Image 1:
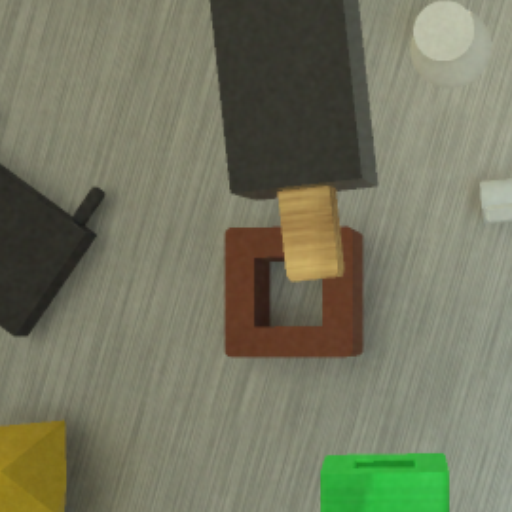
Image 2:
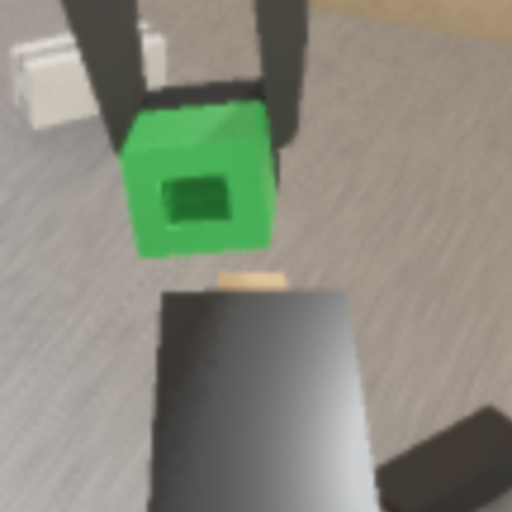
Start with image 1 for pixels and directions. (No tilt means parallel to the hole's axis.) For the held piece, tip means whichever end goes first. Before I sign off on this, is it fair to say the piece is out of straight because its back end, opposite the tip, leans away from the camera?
Yes
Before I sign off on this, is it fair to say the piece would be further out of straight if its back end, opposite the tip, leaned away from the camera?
Yes
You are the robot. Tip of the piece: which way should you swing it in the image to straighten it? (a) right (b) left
b
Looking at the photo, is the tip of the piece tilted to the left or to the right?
To the right.
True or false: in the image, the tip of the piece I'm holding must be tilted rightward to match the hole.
False
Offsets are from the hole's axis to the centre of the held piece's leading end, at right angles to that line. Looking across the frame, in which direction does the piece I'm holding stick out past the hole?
To the left.
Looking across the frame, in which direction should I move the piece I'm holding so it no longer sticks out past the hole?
To the right.
